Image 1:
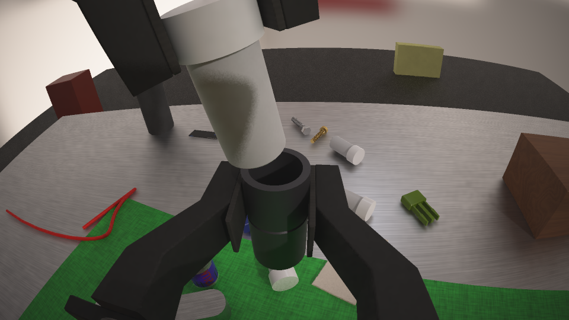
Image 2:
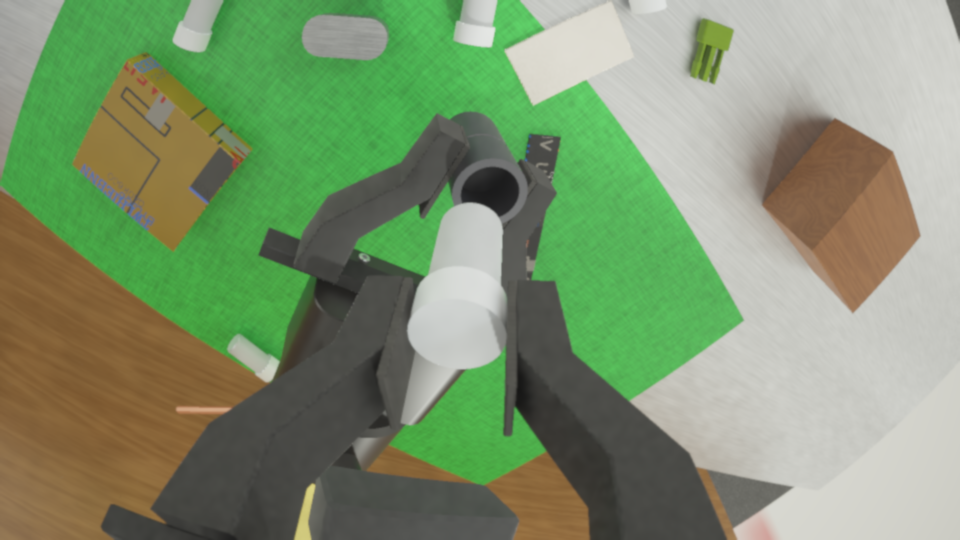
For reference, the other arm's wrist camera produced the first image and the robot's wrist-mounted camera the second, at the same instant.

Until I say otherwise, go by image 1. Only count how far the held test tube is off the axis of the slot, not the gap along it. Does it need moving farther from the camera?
Yes.

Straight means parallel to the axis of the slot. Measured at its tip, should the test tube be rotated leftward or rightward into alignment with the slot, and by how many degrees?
Leftward, 11.4°

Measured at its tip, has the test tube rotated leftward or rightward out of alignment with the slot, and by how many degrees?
Rightward, 11.4°

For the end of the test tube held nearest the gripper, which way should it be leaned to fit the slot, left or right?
right

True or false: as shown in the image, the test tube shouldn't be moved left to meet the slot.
True

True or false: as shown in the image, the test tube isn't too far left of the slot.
False

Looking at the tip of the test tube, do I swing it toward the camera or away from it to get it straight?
Toward
